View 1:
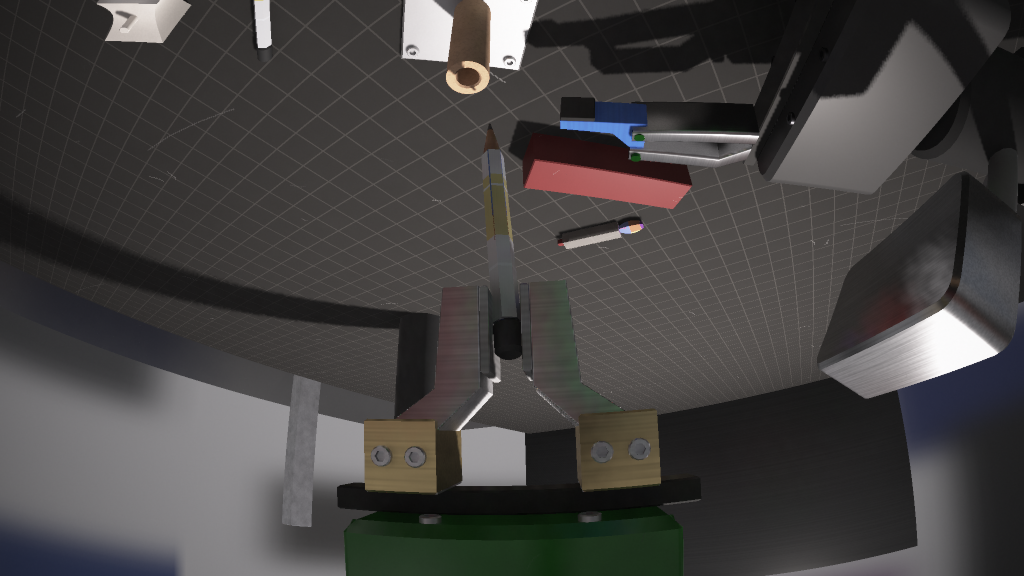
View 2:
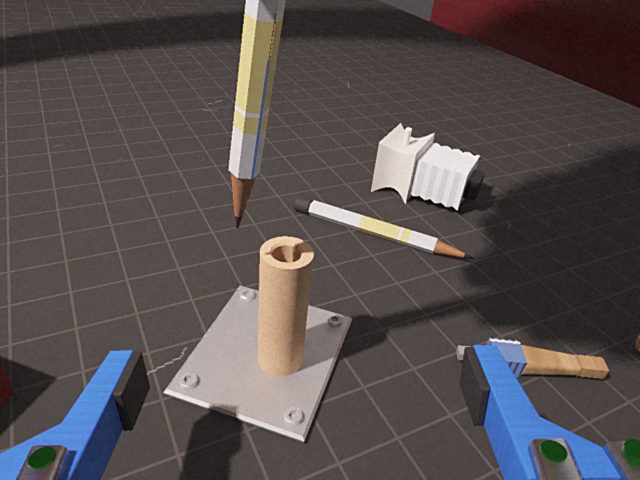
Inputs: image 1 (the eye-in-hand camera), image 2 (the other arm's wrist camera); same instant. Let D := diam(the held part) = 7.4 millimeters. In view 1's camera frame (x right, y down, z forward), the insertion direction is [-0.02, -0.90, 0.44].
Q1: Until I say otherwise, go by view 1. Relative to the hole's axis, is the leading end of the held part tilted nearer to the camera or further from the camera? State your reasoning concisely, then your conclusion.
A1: Leading end at [489, 124]
50 mm back along its center line: [499, 232]
If it were straight, that would be at [488, 245]
The difference has a component of 11.8 px nearer to the camera
At about 1.84 px/mm, that's 11.8 / 1.84 = 6.4 mm
Its rear end leans asin(6.4 / 50) = 7° that way, so its leading end points further from the camera
=> Further
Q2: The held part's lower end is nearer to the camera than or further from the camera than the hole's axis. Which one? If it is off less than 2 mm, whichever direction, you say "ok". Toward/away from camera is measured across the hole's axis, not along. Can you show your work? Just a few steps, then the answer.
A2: View 1: leading end at [489, 124], hole at [467, 78]
View 2: leading end at [237, 227], hole at [286, 252]
Let g be the gap along the axis, d the offset away from view 1's camera, and s the offset to the right in view 1
s ≈ 8.4 mm
In view 1 it looks 16.0 mm out along the axis: 0.63 g + 0.78 d - 0.03 s = 16.0
In view 2 it looks -13.3 mm across the axis (right is positive): -0.98 d - 0.22 s = -13.3
Solving: g = 11.3 mm, d = 11.7 mm
=> Further
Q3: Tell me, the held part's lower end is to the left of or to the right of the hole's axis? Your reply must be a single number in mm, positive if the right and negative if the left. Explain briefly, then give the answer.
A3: Leading end at [489, 124], hole at [467, 78]
Gap along the axis ≈ 11.3 mm
Pushed straight in, it lands at [490, 102]
Its miss has a component of 23.4 px to the right
Scale that way ≈ 2.8 px/mm
Offset = 23.4 / 2.8 = 8.4 mm
=> 8.4
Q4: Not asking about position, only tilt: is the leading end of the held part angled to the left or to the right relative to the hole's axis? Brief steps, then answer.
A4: Leading end at [489, 124]
50 mm back along its center line: [499, 232]
If it were straight, that would be at [488, 245]
The difference has a component of 9.7 px to the right
At about 3.48 px/mm, that's 9.7 / 3.48 = 2.8 mm
Its rear end leans asin(2.8 / 50) = 3° that way, so its leading end points to the left
=> Left
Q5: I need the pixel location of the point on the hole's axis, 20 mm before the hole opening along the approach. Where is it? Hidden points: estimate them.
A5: [465, 116]
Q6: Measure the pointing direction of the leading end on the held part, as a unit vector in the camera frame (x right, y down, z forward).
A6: [-0.08, -0.84, 0.54]
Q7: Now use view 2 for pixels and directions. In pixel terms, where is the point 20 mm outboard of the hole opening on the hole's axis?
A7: [290, 191]
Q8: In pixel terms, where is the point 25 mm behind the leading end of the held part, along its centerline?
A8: [247, 144]
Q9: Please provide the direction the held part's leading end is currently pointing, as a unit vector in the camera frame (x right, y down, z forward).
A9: [-0.20, 0.75, 0.63]
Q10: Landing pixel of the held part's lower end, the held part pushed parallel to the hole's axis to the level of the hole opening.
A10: [237, 261]
